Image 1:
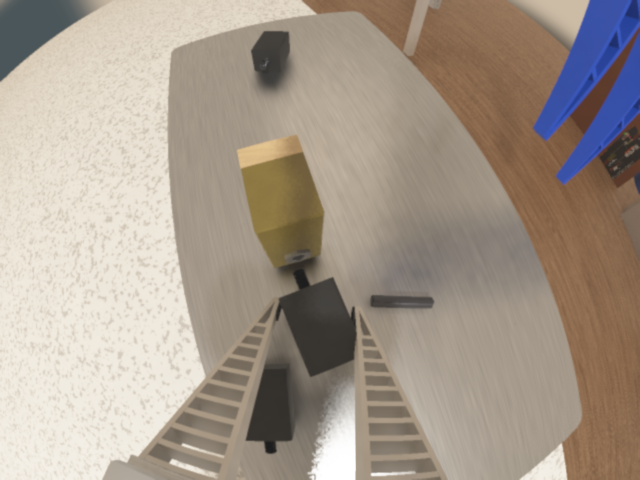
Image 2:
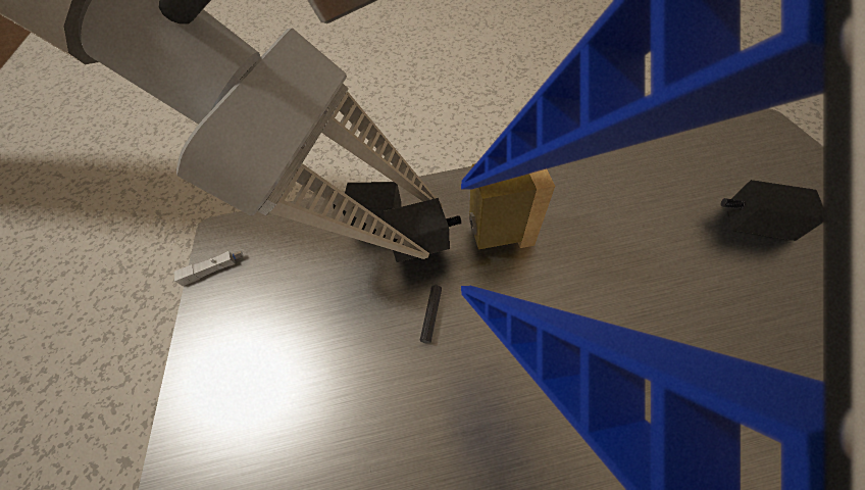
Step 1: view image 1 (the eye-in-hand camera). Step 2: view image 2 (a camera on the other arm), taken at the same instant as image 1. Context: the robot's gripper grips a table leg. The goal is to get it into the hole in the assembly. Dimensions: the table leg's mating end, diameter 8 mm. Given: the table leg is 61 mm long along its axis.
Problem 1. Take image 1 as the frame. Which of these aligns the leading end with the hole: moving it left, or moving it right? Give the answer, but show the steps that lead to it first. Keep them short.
Leading end at (298,270), hole at (298,257)
Gap along the axis ≈ 9.2 mm
Pushed straight in, it lands at (294,256)
Its miss has a component of 4.0 px left
Scale that way ≈ 1.58 px/mm
Offset = 4.0 / 1.58 = 2.5 mm
So: right
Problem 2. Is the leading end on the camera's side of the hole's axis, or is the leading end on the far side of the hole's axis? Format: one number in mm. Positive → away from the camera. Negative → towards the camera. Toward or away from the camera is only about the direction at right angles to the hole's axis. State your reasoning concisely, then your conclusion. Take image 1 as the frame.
Image 1: leading end at (298,270), hole at (298,257)
Image 2: leading end at (460,219), hole at (471,223)
Let g be the gap along the axis, d the offset away from image 1's camera, and s the offset to the right in image 1
s ≈ -2.5 mm
In image 1 it looks 7.5 mm out along the axis: 0.96 g + 0.28 d = 7.5
In image 2 it looks -4.9 mm across the axis (down is positive): 0.59 d + 0.81 s = -4.9
Solving: g = 9.2 mm, d = -4.9 mm
So: -4.9
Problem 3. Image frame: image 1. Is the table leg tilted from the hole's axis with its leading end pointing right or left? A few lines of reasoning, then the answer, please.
Leading end at (298,270)
50 mm back along its center line: (329,347)
If it were straight, that would be at (322,349)
The difference has a component of 7.5 px right
At about 1.72 px/mm, that's 7.5 / 1.72 = 4.4 mm
Its back end leans asin(4.4 / 50) = 5° that way, so its leading end points left
So: left
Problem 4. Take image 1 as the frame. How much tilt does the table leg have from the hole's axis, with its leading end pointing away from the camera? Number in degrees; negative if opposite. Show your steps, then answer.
If it were straight, the table leg would be seen about 76° from end-on
It's seen about 76° from end-on
Its back end leans 76 - 76 = 0°
So: 0
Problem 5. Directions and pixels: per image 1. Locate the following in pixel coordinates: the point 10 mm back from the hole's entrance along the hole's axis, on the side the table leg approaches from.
(302,272)
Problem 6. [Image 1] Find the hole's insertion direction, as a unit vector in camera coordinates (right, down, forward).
[-0.30, -0.90, 0.32]
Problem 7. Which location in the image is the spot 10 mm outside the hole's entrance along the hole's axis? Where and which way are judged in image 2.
(460,225)
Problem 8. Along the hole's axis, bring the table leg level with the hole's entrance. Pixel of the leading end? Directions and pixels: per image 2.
(471,217)
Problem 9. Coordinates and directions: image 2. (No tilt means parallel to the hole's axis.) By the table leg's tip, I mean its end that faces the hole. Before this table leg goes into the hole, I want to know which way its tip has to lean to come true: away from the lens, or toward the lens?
Toward the lens
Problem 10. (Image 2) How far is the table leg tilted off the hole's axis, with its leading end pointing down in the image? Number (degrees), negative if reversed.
-4
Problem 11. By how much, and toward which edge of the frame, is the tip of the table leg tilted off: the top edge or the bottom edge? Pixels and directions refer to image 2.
4° toward the top edge
